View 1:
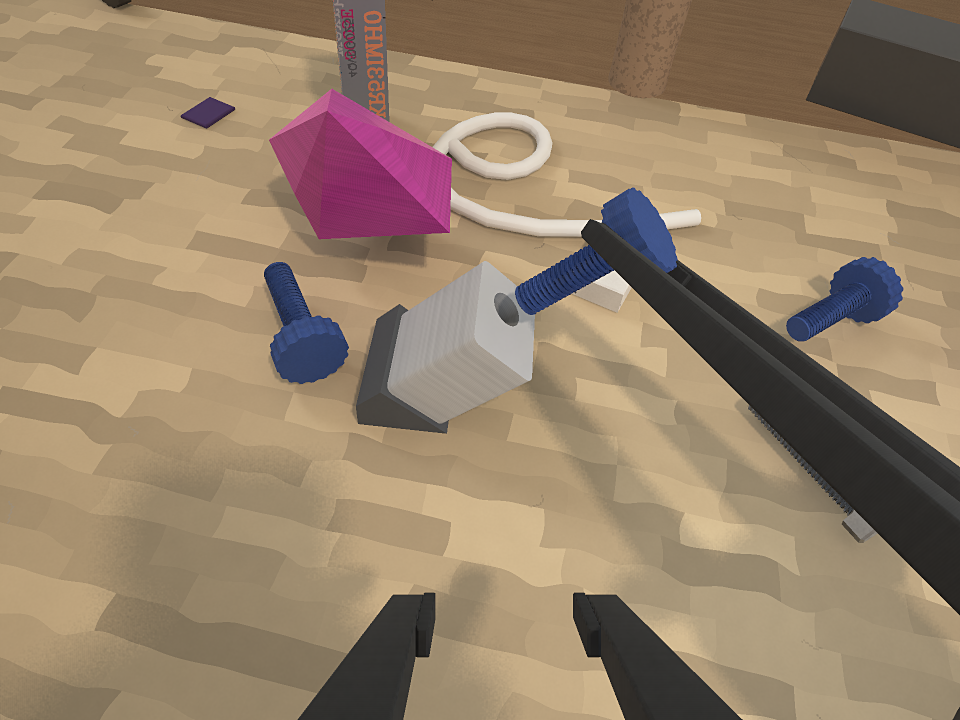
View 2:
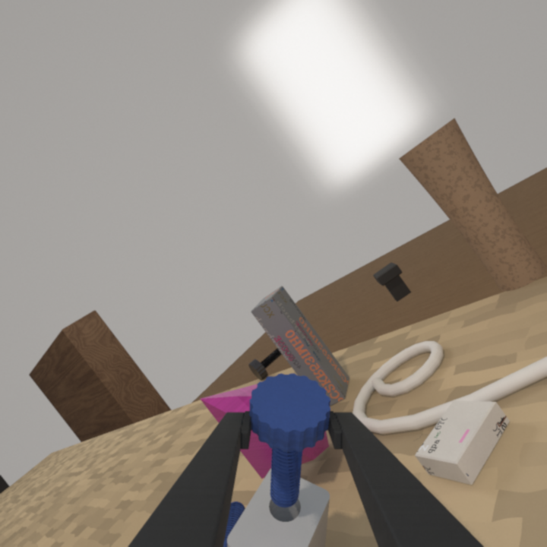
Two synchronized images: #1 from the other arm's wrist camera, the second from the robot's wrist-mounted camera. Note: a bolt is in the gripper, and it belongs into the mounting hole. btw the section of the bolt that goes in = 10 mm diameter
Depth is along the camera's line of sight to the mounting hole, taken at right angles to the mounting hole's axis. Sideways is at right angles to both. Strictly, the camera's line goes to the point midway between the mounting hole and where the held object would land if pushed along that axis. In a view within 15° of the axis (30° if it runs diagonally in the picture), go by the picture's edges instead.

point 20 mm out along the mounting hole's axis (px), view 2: x=285, y=467
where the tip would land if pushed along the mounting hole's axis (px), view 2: x=284, y=508
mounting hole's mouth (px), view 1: x=506, y=309
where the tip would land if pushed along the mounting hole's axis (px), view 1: x=506, y=311
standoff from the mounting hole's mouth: 7.2 mm
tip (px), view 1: x=525, y=300
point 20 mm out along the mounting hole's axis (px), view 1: x=558, y=279
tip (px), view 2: x=284, y=494
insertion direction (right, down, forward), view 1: [-0.72, 0.39, 0.58]
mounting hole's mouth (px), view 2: x=284, y=506
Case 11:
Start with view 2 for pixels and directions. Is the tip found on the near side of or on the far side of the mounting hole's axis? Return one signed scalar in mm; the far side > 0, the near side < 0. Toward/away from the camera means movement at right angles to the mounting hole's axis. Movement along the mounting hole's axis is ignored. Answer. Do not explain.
-0.7
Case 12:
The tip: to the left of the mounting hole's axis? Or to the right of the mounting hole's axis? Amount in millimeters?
left, 0.2 mm
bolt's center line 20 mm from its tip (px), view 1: x=580, y=269
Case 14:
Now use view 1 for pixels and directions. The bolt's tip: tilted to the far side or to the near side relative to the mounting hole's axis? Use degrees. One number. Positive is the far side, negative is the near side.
-1
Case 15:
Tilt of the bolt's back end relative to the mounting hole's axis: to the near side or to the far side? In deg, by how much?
far side, 1 degree
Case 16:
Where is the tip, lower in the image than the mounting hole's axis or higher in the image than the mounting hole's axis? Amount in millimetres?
lower, 0.5 mm
